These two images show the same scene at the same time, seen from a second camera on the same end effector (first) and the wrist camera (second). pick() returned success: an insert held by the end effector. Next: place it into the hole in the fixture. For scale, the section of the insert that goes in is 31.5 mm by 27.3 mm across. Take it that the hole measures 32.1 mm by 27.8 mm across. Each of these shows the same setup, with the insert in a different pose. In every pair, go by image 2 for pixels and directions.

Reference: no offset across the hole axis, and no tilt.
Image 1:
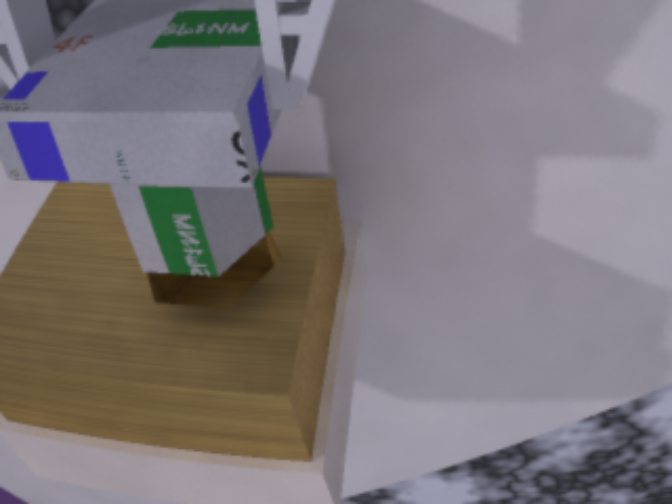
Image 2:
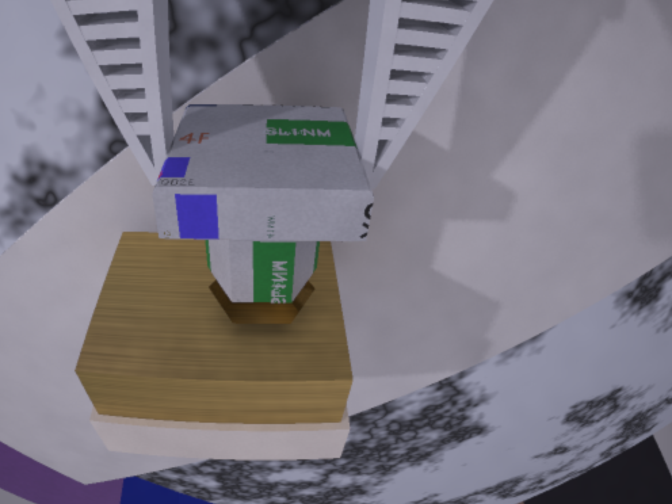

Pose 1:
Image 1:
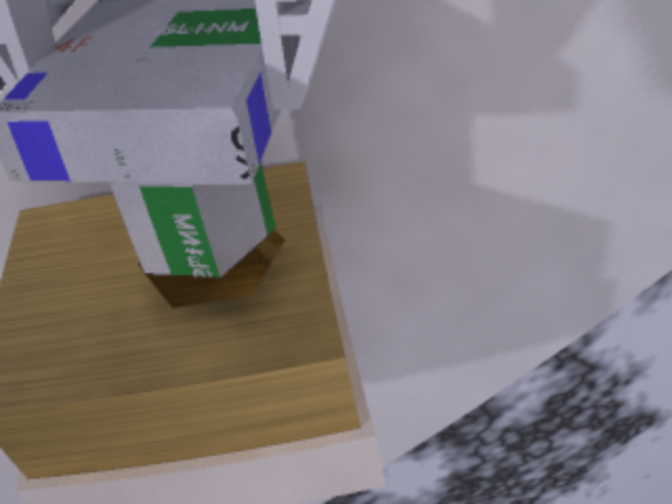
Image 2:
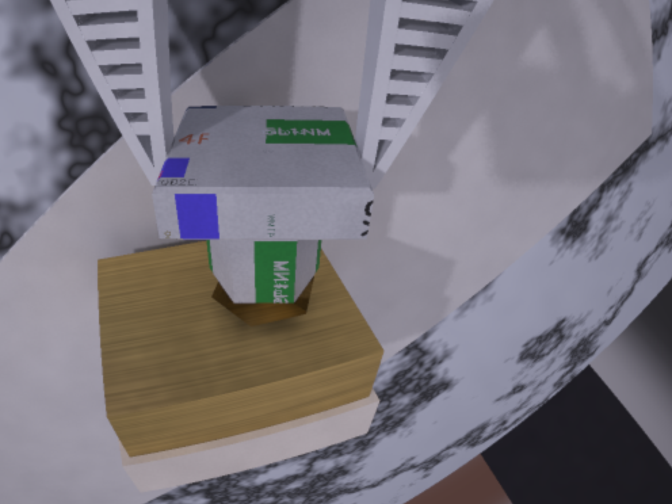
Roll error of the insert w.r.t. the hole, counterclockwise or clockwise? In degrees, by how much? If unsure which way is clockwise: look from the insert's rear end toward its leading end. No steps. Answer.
clockwise, 17 deg
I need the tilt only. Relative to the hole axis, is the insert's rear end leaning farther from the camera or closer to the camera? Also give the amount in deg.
0 deg
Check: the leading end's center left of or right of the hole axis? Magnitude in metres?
0.000 m
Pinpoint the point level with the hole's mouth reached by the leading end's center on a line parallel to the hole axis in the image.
(264, 286)
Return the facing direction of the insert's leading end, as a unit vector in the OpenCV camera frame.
[-0.04, 0.81, 0.59]
